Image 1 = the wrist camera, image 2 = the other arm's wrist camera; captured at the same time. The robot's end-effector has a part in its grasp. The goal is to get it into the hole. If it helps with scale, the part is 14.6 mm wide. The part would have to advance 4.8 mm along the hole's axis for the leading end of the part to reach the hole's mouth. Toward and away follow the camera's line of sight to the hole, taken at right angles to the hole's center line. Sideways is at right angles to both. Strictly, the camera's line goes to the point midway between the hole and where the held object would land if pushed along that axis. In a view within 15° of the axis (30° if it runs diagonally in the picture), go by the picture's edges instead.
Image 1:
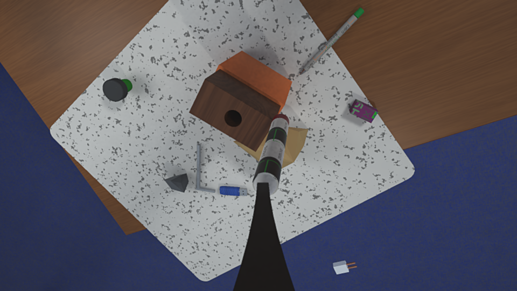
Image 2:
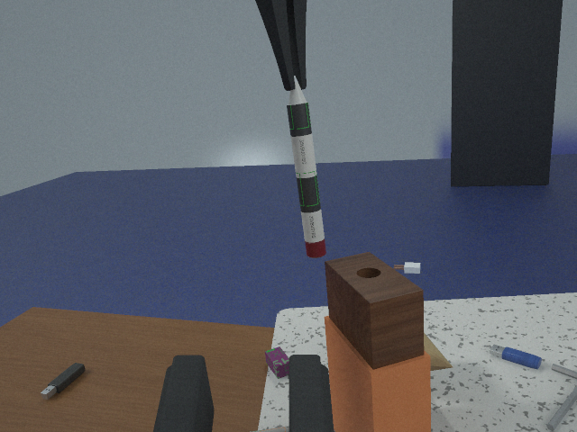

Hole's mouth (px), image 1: [233, 118]
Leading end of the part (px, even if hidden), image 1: [280, 121]
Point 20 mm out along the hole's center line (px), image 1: [227, 126]
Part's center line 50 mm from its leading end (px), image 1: [275, 143]
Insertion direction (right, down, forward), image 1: [0.16, -0.41, 0.90]
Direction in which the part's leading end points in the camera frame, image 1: [0.13, -0.39, 0.91]
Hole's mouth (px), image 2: [368, 272]
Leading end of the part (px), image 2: [316, 254]
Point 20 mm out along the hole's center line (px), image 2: [367, 245]
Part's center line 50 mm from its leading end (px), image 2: [308, 189]
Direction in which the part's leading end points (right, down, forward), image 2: [0.14, 0.94, 0.31]
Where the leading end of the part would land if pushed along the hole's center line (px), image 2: [317, 260]
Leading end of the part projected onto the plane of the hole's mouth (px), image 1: [281, 119]

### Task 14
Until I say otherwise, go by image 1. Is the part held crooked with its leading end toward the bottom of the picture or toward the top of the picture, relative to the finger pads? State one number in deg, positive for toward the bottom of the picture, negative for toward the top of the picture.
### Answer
+6

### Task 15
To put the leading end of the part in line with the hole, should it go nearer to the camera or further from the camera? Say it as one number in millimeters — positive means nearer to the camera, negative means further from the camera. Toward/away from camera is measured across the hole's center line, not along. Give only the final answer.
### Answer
-21

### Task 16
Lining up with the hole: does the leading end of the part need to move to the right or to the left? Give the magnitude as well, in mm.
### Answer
Left, 39 mm

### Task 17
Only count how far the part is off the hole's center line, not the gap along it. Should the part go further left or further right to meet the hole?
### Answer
left

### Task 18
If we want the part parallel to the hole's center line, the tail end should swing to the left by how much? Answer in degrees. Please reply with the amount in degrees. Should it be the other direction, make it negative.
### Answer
+1

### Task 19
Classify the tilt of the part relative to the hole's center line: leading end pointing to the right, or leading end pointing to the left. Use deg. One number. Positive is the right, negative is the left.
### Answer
-1

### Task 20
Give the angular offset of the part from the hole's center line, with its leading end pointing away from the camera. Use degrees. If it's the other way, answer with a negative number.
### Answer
+2

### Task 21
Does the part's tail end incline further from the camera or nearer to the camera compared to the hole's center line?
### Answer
Nearer

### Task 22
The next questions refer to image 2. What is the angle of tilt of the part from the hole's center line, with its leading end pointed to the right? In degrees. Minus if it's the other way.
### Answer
+2

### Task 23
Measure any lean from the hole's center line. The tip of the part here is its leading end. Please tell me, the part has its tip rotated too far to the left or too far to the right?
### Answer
Too far to the right.
